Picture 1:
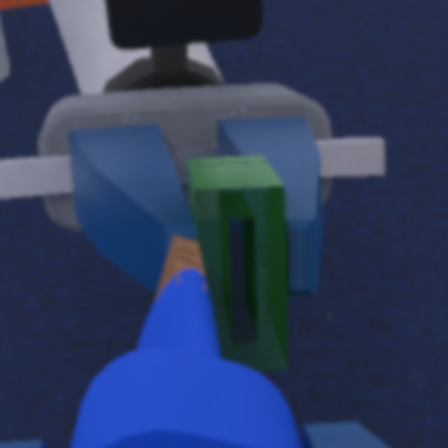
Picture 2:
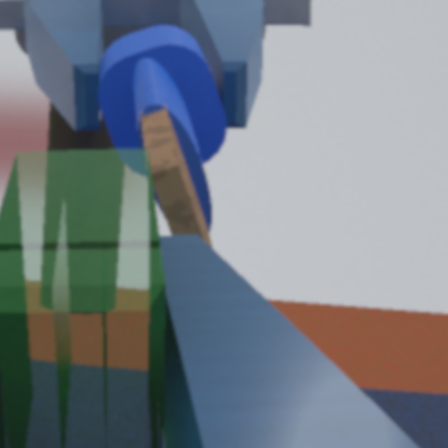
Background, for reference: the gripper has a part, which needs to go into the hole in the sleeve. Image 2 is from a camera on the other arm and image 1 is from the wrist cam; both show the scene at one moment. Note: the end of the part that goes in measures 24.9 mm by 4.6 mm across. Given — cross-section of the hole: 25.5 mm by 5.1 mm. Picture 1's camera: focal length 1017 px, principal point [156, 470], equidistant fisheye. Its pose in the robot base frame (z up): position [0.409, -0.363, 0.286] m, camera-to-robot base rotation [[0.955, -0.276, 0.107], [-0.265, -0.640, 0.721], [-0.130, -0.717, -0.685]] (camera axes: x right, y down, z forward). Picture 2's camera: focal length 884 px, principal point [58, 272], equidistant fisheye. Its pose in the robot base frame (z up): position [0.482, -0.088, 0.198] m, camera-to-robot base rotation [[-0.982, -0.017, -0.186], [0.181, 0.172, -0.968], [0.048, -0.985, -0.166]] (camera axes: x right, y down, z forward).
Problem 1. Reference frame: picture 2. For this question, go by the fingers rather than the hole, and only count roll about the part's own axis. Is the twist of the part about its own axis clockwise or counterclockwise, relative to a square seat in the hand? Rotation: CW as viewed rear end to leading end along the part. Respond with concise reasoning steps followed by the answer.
Across its leading end, its midline runs from [175, 245] to [202, 236]
Square in the fingers, that would run from [174, 241] to [203, 240]
So it's rolled about 19° clockwise
Answer: clockwise
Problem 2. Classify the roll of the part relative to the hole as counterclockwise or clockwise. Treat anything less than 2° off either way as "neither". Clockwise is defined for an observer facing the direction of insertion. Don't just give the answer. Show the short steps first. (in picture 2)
Across its leading end, its midline runs from [175, 245] to [202, 236]
Matched to the hole, that would run from [174, 241] to [203, 240]
So it's rolled about 19° clockwise
Answer: clockwise
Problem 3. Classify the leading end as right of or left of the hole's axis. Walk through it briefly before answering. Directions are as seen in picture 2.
Leading end at [188, 240], hole at [86, 279]
Gap along the axis ≈ 11.2 mm
Pushed straight in, it lands at [195, 274]
Its miss has a component of 108.9 px right
Scale that way ≈ 7.3 px/mm
Offset = 108.9 / 7.3 = 14.9 mm
Answer: right
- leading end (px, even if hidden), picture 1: [167, 301]
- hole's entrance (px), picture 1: [243, 282]
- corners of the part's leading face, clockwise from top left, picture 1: [172, 237], [196, 243], [161, 362], [139, 357]
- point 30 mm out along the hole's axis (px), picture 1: [259, 331]
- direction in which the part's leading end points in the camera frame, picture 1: [-0.01, -0.45, 0.90]
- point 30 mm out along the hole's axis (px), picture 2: [90, 198]
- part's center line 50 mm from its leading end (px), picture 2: [168, 137]
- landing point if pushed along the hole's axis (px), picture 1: [166, 284]
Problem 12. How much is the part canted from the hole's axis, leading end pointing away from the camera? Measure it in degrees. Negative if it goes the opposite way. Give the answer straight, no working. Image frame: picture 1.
0
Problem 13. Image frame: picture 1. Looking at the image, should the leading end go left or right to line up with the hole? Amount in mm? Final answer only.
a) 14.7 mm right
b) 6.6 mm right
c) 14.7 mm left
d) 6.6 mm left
a
